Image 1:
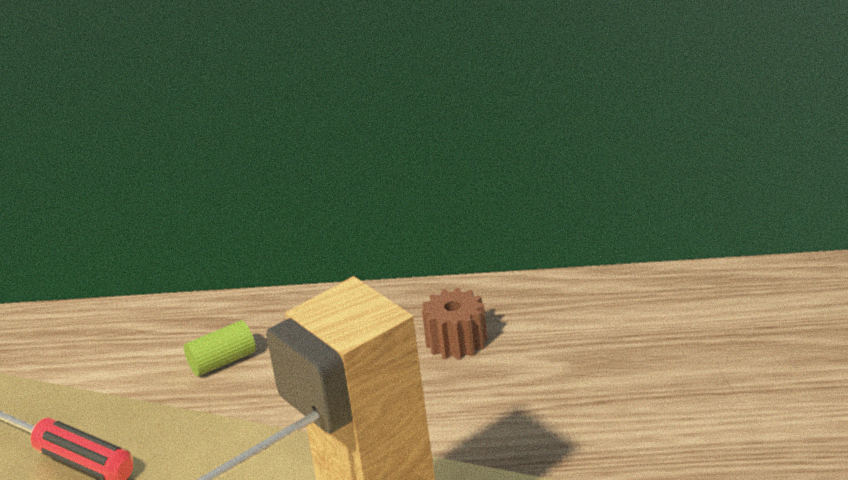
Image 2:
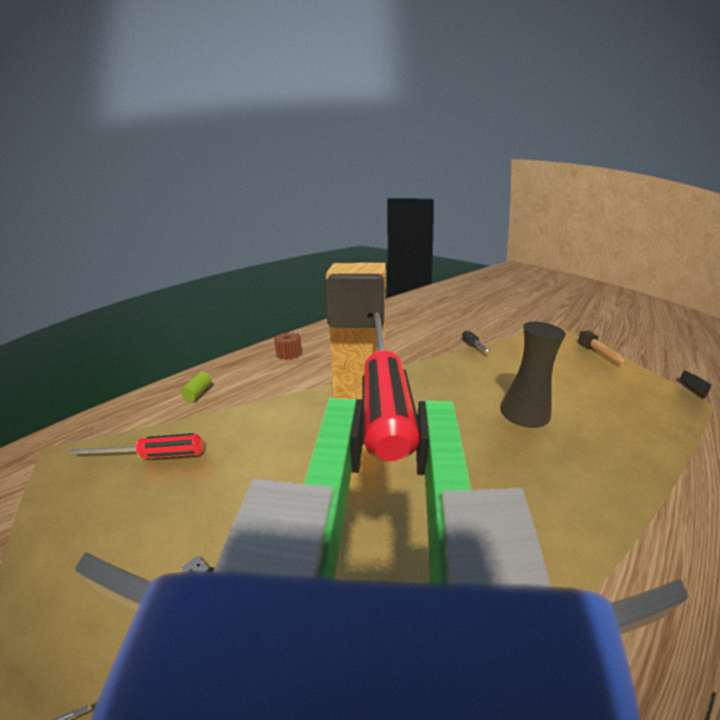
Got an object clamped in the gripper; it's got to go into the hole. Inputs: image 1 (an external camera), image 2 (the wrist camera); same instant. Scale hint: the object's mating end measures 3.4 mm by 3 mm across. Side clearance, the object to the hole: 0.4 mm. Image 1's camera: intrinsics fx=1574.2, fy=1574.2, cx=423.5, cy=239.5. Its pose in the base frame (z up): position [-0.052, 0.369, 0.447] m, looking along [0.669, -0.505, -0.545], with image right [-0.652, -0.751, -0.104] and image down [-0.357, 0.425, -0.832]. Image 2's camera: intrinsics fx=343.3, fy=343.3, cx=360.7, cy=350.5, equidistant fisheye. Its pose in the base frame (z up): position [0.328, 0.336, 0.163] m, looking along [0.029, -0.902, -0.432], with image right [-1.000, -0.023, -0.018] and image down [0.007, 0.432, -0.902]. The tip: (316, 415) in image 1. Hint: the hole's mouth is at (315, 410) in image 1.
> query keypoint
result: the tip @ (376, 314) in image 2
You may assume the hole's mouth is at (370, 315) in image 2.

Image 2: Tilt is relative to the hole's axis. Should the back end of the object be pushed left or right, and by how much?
Left, 3°
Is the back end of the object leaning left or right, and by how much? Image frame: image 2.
Right, 3°
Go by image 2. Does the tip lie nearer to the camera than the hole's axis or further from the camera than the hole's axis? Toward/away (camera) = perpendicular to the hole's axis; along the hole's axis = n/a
nearer
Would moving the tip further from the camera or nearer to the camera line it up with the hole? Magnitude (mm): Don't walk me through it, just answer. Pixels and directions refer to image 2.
2 mm further
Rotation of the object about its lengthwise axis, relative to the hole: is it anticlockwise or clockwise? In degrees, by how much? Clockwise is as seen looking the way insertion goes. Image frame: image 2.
Hard to tell from this view: probably between 20 degrees clockwise and 14 degrees anticlockwise. I'd look again from closer, or from another side.
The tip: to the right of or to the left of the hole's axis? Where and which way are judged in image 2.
right
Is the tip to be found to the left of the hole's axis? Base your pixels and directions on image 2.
no
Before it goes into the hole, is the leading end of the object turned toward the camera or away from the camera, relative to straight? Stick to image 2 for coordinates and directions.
away
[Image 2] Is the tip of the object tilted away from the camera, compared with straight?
Yes
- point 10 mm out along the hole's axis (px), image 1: (292, 423)
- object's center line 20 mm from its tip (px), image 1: (272, 441)
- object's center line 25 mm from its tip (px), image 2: (378, 328)
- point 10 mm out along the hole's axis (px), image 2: (369, 321)
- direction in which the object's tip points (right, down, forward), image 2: [0.01, -0.39, 0.92]
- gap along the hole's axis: 2 mm
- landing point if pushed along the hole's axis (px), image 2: (376, 313)
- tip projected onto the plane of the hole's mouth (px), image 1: (321, 412)
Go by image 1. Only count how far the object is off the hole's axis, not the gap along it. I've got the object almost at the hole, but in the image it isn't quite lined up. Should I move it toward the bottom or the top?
top
